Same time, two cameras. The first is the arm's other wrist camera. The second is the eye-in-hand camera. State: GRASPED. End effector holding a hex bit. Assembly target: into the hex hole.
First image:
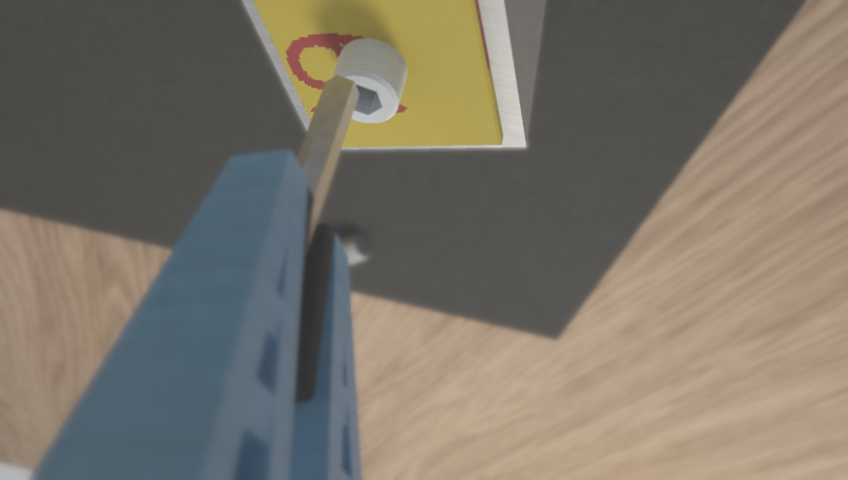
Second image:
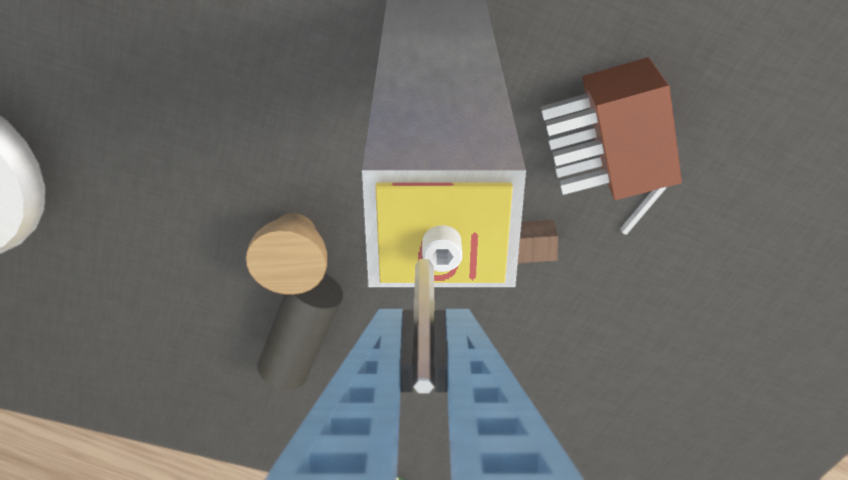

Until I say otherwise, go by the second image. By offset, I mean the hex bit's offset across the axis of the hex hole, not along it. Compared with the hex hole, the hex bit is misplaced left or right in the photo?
Left
